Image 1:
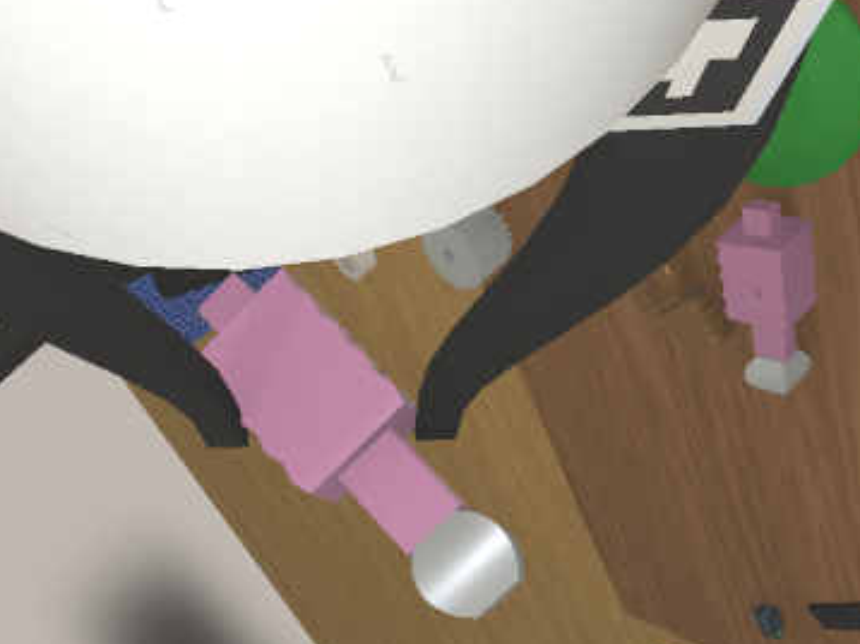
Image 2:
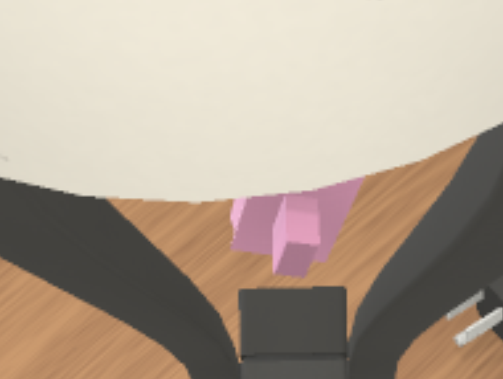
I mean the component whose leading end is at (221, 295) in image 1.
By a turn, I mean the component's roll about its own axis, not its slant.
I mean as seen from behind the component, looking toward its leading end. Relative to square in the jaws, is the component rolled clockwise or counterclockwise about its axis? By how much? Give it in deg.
counterclockwise, 18°
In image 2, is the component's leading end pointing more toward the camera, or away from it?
toward
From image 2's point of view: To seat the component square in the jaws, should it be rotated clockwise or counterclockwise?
counterclockwise
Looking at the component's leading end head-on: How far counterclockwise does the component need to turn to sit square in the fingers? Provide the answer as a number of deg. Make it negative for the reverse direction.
18
